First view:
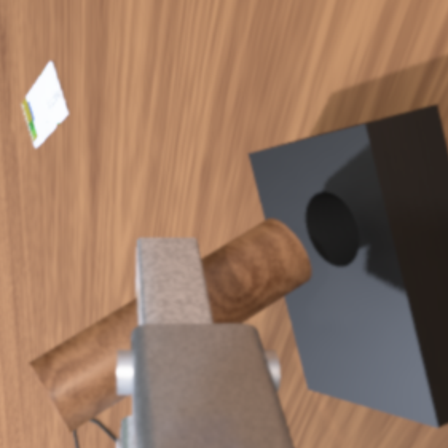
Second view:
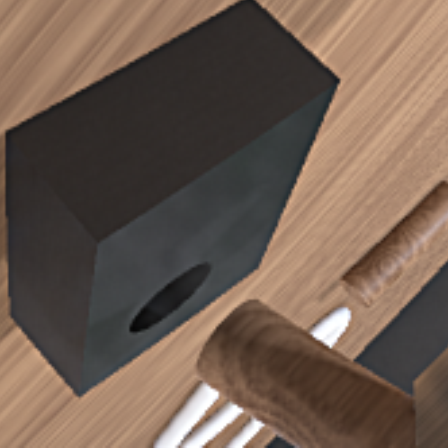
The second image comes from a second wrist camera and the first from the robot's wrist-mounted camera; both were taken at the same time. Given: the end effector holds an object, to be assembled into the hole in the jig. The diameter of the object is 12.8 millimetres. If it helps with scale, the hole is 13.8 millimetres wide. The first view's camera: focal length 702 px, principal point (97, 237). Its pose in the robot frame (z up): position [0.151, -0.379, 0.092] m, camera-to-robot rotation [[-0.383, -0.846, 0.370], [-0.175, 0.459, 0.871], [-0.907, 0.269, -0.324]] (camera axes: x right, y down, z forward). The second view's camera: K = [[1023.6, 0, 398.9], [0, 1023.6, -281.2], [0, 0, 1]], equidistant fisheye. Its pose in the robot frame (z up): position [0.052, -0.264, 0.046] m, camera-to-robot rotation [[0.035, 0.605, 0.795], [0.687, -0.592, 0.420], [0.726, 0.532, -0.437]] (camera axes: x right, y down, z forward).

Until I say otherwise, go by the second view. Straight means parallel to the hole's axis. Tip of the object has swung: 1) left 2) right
1
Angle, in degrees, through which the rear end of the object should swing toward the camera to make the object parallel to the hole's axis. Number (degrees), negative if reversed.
-11
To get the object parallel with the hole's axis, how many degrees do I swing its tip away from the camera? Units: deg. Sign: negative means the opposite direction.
-11
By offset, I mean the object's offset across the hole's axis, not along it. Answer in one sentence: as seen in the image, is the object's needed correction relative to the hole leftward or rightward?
Its needed correction is leftward.
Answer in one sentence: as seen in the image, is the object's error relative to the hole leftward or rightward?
Its error is rightward.
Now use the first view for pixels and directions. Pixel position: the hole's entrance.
(331, 229)
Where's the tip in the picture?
(286, 250)
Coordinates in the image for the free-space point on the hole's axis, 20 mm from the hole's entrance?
(234, 261)
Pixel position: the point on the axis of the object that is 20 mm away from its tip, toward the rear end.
(191, 309)
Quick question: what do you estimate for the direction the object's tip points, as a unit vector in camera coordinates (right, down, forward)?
[0.85, -0.49, 0.21]
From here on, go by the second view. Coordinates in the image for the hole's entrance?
(171, 298)
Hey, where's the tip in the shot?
(229, 340)
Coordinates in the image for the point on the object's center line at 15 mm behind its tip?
(329, 406)
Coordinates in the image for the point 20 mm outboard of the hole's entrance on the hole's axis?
(283, 411)
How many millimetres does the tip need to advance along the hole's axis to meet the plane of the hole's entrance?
9.0 mm
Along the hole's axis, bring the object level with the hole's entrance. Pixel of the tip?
(180, 288)
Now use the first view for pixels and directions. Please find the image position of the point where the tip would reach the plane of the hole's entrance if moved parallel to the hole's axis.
(327, 236)
